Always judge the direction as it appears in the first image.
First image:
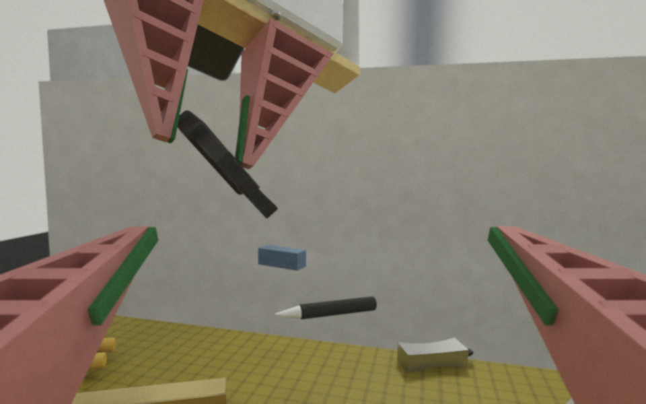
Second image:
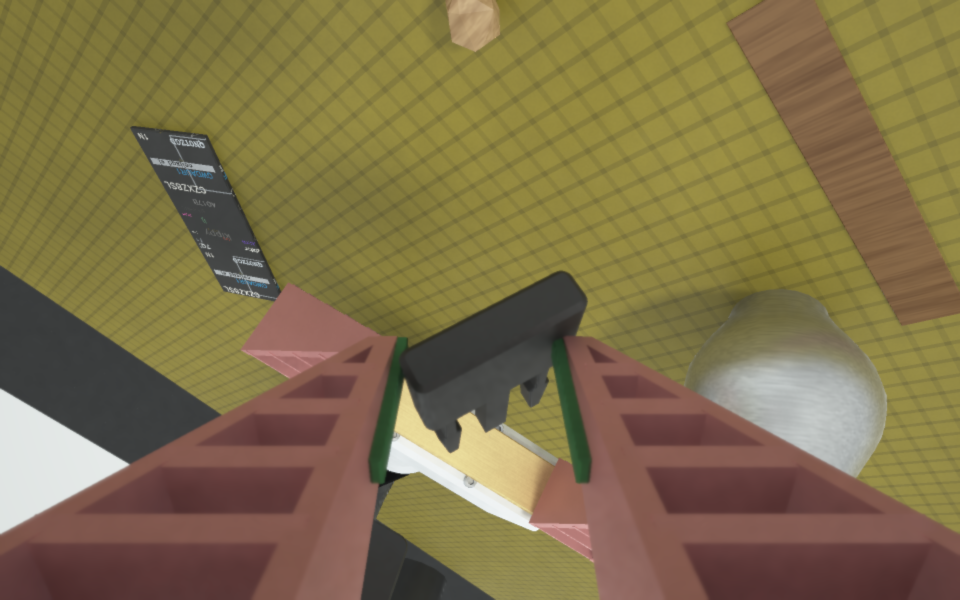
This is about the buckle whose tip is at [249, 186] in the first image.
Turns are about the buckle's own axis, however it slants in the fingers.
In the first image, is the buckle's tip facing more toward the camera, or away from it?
toward
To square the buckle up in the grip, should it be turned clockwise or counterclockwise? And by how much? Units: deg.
counterclockwise, 30 degrees
